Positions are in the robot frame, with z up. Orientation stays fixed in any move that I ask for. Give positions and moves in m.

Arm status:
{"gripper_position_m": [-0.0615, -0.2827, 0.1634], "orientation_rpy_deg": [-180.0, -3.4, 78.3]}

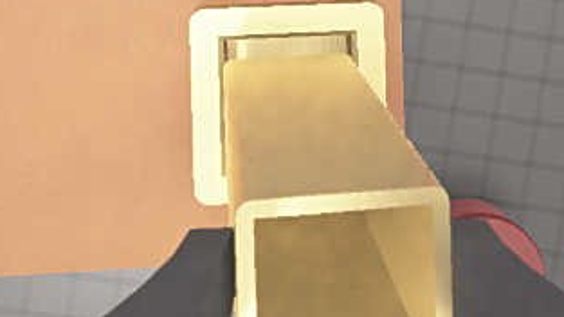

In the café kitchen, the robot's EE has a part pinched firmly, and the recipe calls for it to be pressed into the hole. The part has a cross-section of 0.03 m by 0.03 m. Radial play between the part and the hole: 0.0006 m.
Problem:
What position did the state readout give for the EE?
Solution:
[-0.0615, -0.2827, 0.1634]

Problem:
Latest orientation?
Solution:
[-180.0, -3.4, 78.3]
